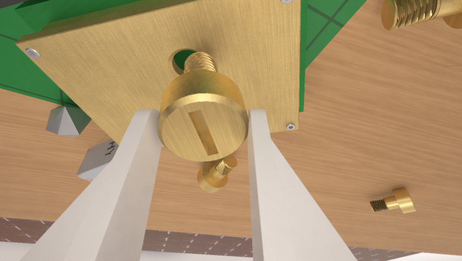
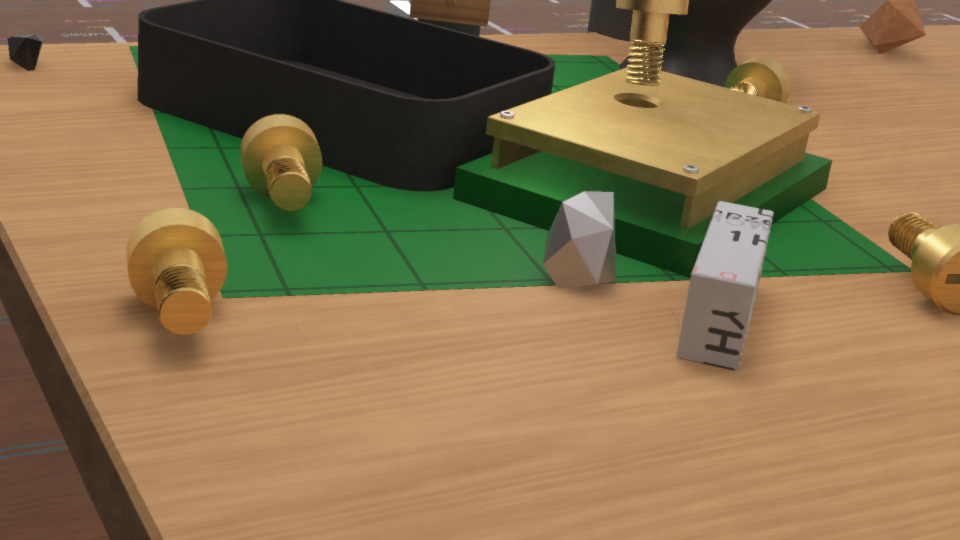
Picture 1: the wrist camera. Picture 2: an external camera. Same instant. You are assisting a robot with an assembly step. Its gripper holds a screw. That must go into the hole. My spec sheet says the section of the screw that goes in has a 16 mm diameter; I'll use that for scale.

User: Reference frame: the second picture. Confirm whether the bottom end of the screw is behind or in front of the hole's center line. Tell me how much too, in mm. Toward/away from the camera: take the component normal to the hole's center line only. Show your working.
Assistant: The second picture: tip at (642, 83), hole at (638, 100)
The first picture: tip at (200, 66), hole at (189, 67)
Let g be the gap along the axis, d the offset away from the second picture's camera, and s the offset to the right in the second picture
s ≈ 0.7 mm
In the second picture it looks 7.3 mm out along the axis: 0.96 g + 0.27 d = 7.3
In the first picture it looks -1.5 mm out along the axis: 0.6 g - 0.64 d + 0.48 s = -1.5
Solving: g = 5.4 mm, d = 7.9 mm
Answer: behind, 7.9 mm

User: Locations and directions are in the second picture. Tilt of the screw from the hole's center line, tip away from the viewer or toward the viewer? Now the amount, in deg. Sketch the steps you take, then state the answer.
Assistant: Tip at (642, 83)
30 mm back along its center line: (651, 13)
If it were straight, that would be at (653, 15)
The difference has a component of 2.7 px away from the viewer
At about 0.5 px/mm, that's 2.7 / 0.5 = 5.4 mm
Its tail end leans asin(5.4 / 30) = 10° that way, so its tip points toward the viewer
Answer: toward, 10 degrees

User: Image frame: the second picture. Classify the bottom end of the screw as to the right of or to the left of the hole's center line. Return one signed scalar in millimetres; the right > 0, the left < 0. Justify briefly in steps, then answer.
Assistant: Tip at (642, 83), hole at (638, 100)
Gap along the axis ≈ 5.3 mm
Pushed straight in, it lands at (640, 95)
Its miss has a component of 1.6 px to the right
Scale that way ≈ 2.33 px/mm
Offset = 1.6 / 2.33 = 0.7 mm
Answer: +0.7

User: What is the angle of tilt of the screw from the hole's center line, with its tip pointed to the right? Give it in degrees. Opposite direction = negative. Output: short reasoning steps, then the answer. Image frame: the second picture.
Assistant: Tip at (642, 83)
30 mm back along its center line: (651, 13)
If it were straight, that would be at (653, 15)
The difference has a component of 2.7 px to the left
At about 2.36 px/mm, that's 2.7 / 2.36 = 1.1 mm
Its tail end leans asin(1.1 / 30) = 2° that way, so its tip points to the right
Answer: +2

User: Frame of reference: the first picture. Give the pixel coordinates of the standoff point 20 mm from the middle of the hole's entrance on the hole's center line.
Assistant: (184, 94)

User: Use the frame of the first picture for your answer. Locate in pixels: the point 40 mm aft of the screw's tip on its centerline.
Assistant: (204, 121)

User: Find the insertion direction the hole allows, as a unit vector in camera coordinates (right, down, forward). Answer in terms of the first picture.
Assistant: [0.00, -0.77, 0.63]

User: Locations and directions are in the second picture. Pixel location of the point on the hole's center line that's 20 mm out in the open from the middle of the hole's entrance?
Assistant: (645, 54)

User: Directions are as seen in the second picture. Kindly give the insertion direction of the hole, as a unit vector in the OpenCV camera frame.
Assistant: [-0.11, 0.91, 0.39]

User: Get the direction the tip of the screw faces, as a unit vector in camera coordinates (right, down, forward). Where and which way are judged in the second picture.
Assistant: [-0.09, 0.97, 0.22]

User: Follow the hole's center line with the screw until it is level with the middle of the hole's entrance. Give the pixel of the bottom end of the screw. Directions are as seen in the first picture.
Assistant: (201, 60)
